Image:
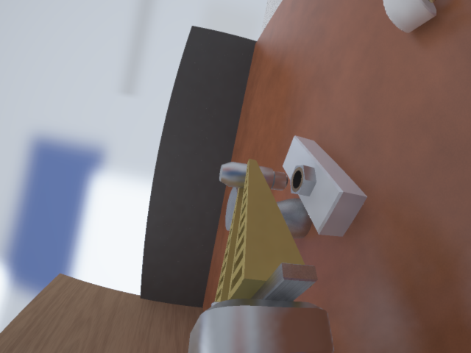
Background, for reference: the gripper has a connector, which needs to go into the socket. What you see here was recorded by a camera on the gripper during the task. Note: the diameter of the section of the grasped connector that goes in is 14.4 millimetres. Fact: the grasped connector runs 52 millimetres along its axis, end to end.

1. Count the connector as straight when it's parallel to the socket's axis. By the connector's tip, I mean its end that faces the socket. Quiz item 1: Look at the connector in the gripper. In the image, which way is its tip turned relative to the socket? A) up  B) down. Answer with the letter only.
A

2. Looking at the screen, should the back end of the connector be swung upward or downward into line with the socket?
upward

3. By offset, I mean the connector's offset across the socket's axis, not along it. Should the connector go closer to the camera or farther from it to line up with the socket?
Closer

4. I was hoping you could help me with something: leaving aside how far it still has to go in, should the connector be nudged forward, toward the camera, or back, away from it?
forward

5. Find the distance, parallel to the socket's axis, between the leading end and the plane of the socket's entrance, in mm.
8.5 mm

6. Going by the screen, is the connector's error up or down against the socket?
The error is down on the screen.

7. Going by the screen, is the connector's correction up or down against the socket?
The correction is up on the screen.

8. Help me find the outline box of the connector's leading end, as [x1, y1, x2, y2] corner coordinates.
[282, 175, 287, 188]

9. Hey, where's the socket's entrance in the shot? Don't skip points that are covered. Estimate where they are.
(297, 179)

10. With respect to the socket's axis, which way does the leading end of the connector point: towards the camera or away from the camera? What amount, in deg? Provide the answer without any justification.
1° away

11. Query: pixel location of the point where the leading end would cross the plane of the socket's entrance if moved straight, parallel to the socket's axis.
(294, 183)

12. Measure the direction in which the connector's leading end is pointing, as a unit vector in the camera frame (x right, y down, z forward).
[0.97, 0.14, 0.21]

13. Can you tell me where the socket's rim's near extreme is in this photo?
(301, 180)

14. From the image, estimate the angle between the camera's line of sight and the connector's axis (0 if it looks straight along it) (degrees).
66

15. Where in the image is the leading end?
(285, 181)
